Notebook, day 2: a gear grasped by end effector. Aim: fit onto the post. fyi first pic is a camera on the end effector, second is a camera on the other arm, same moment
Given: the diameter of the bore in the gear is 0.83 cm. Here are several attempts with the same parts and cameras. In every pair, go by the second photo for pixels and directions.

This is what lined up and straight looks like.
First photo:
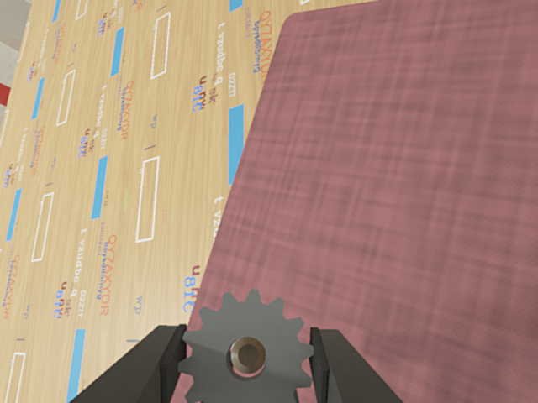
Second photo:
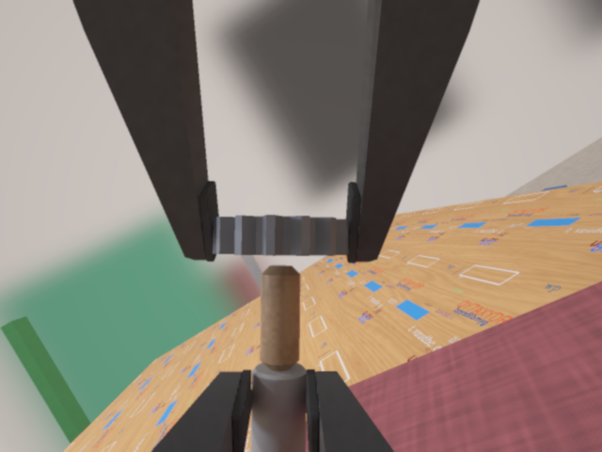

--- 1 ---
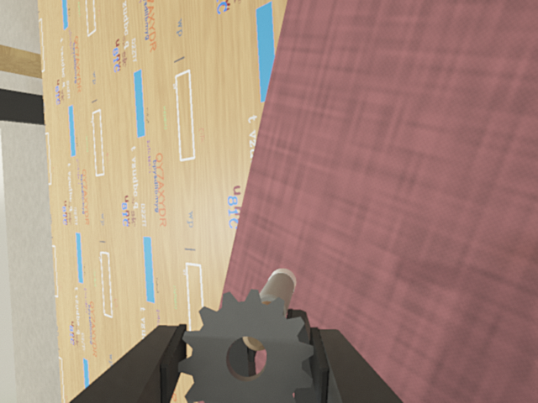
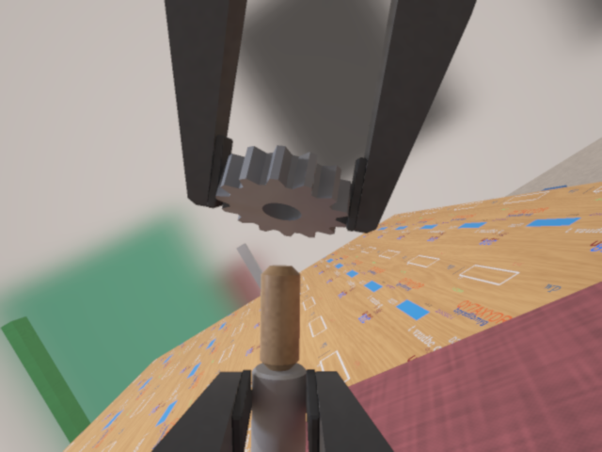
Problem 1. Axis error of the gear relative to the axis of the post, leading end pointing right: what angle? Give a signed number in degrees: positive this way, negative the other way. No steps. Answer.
-10
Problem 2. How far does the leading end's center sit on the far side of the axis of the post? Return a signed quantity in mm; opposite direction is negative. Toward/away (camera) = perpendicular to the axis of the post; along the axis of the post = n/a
0.0
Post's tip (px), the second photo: (280, 265)

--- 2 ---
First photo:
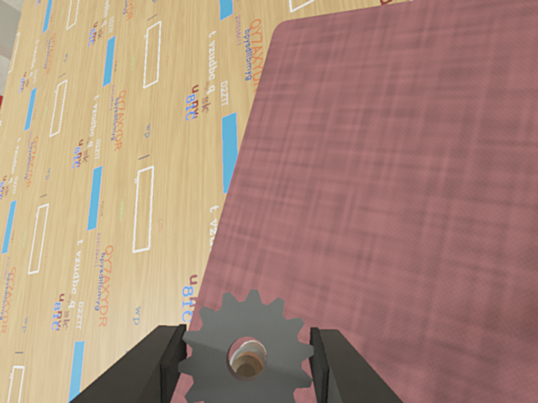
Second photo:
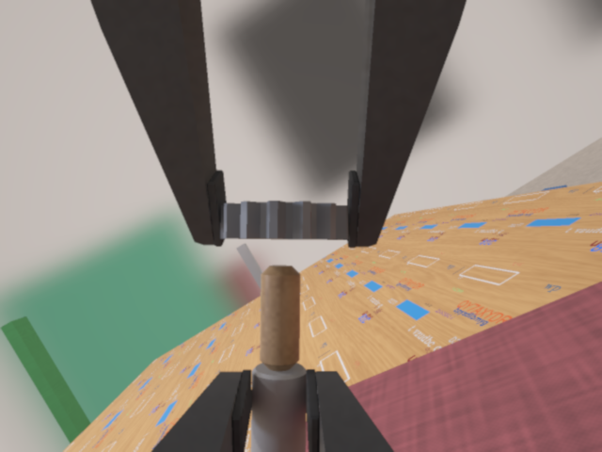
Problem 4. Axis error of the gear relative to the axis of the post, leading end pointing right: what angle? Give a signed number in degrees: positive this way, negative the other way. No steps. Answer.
0
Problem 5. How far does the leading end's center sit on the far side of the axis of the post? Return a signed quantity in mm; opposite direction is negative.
4.2
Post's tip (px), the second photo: (280, 265)
